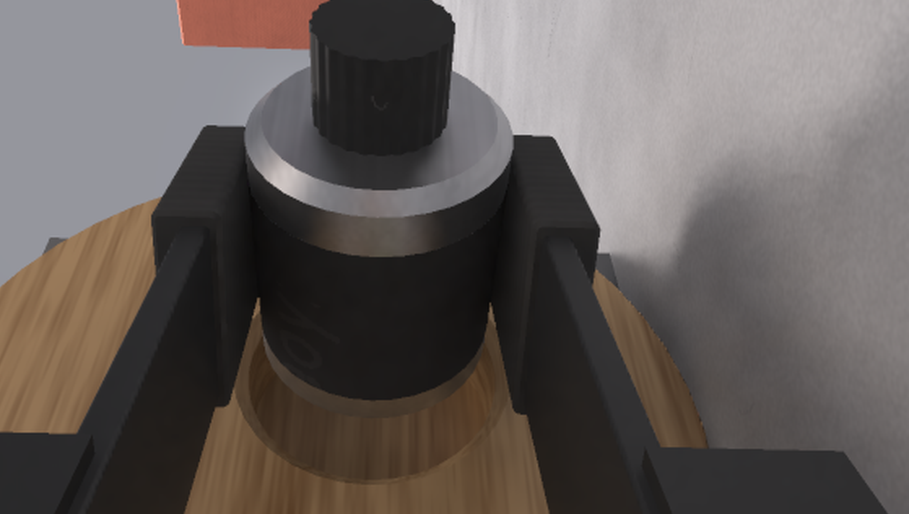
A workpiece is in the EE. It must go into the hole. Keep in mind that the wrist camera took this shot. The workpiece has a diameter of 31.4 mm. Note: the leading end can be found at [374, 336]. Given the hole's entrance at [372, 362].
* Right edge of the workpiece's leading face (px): [468, 338]
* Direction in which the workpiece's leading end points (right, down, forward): [-0.04, 0.76, 0.64]
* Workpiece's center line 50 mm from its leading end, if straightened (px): [383, 25]
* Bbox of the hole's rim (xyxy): [247, 275, 496, 470]
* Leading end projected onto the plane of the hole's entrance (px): [373, 353]
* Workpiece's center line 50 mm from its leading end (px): [382, 25]
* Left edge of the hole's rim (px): [248, 359]
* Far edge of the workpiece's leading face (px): [376, 269]
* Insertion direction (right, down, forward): [-0.04, 0.77, 0.64]
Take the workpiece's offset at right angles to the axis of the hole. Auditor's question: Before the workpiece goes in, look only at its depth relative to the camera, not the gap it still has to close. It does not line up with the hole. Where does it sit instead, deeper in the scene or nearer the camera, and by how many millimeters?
Deeper in the scene, 1.8 mm
